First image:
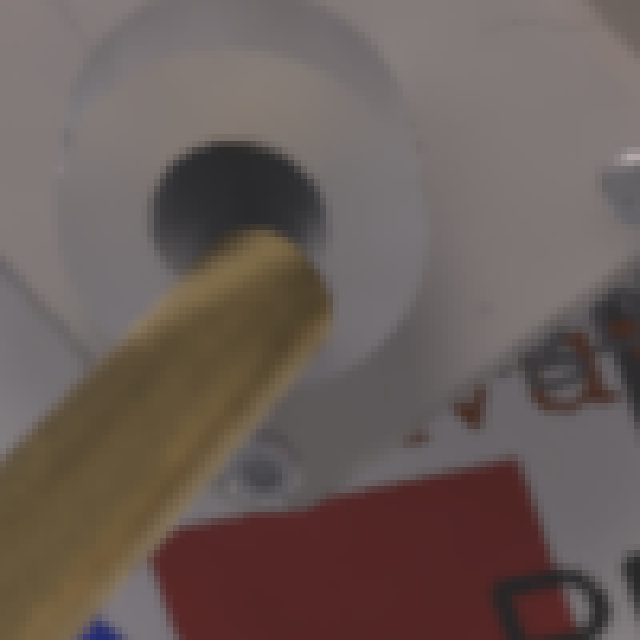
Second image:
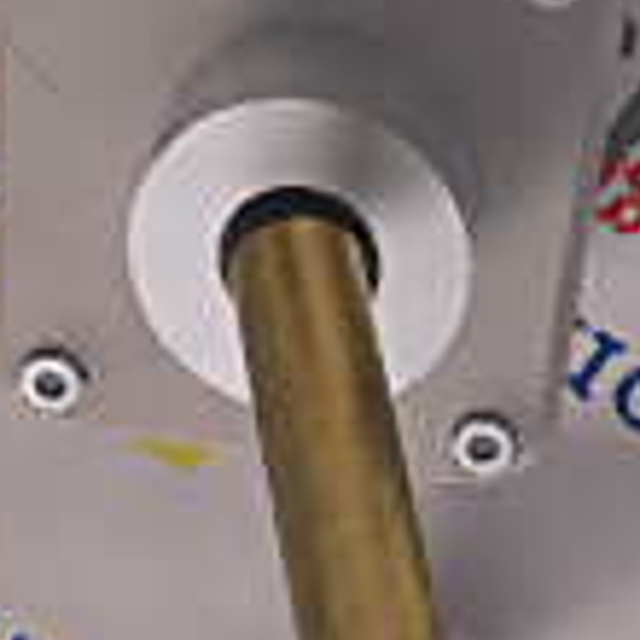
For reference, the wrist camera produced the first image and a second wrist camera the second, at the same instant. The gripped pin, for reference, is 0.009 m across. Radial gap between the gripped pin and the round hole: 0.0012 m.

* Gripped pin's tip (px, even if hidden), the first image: [268, 295]
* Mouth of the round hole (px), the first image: [238, 223]
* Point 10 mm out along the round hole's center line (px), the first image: [237, 294]
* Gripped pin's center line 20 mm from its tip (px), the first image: [137, 439]
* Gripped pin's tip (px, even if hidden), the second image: [294, 263]
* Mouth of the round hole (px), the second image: [299, 263]
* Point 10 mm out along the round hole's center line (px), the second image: [281, 336]
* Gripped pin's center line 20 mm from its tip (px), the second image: [340, 488]
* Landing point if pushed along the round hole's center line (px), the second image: [303, 225]
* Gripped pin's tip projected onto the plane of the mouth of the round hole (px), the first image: [268, 256]

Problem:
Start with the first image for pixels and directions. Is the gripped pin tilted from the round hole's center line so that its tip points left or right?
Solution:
Right

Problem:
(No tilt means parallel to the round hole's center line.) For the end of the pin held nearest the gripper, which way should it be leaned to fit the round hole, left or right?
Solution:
right

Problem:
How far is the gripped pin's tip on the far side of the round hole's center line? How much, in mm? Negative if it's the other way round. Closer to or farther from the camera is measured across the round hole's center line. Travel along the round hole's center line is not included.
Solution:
2.2

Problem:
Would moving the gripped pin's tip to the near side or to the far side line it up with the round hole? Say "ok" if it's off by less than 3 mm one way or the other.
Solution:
ok

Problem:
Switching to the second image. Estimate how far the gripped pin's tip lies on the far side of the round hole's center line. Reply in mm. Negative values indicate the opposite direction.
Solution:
-2.9

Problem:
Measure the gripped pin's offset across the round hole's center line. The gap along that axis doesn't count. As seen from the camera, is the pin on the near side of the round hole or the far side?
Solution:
near
